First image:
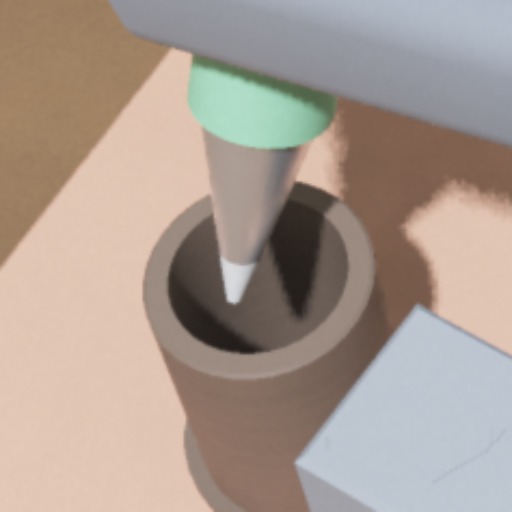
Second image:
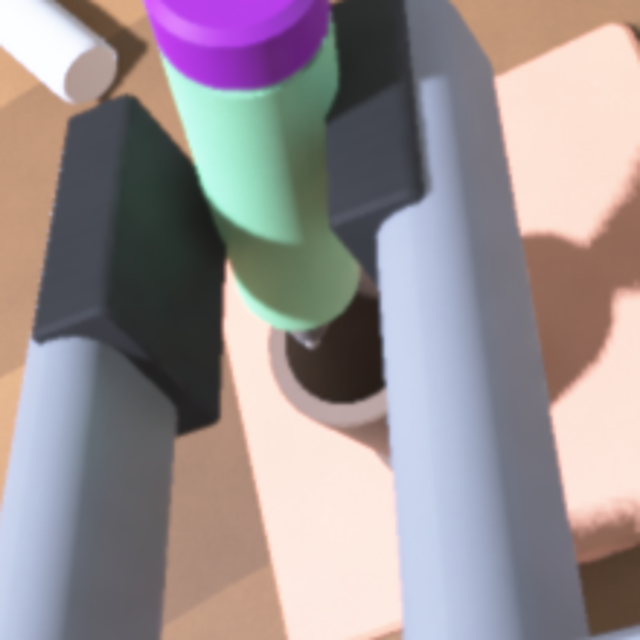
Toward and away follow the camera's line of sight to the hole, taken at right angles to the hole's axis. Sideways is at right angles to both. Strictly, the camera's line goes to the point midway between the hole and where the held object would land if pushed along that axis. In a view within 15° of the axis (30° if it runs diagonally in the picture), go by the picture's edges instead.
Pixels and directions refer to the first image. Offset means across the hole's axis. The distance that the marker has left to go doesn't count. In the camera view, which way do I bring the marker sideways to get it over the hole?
To the right

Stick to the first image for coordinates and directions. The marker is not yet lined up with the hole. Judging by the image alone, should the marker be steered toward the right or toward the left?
Toward the right

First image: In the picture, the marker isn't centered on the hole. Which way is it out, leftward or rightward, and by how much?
Leftward, 3.2 mm

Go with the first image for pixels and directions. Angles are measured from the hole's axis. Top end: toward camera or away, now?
away

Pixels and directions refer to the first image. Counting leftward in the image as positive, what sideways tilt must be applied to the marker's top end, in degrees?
19.6°

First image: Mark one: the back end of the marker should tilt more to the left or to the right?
left

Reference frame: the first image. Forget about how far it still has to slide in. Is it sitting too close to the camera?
Yes

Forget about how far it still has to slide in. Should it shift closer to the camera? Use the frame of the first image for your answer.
No

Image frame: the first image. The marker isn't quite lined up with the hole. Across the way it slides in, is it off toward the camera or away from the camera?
toward
